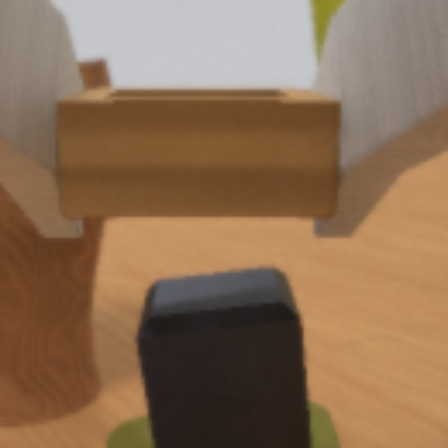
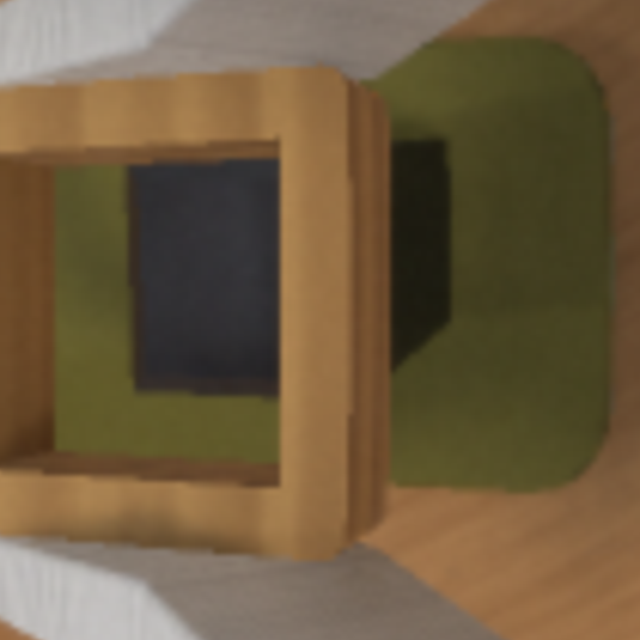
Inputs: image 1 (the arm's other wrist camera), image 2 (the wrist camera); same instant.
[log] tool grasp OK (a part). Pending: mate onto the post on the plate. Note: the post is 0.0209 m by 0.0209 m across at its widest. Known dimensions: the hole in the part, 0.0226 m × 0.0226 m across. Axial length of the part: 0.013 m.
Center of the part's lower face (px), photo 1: (198, 193)
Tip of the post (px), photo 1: (215, 289)
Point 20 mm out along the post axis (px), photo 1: (197, 144)
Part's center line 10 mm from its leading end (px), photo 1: (198, 117)
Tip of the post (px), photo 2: (233, 279)
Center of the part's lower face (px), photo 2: (188, 310)
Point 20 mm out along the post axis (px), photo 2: (147, 311)
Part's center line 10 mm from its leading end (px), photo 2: (139, 312)
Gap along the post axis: 13.6 mm
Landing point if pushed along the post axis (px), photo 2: (242, 288)
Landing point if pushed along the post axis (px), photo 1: (210, 292)
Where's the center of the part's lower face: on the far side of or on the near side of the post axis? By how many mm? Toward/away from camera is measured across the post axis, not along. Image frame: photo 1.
0.8 mm to the near side
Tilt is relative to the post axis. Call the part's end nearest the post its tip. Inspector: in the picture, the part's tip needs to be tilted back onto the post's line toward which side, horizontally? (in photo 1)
Right
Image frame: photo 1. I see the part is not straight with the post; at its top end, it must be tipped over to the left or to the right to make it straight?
It must be tipped to the left.
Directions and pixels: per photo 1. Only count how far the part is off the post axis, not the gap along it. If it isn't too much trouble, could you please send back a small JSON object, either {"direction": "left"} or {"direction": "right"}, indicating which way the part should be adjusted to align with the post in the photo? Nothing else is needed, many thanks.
{"direction": "right"}
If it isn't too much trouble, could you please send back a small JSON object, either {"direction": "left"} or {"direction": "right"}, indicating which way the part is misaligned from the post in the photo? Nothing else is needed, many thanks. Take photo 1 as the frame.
{"direction": "left"}
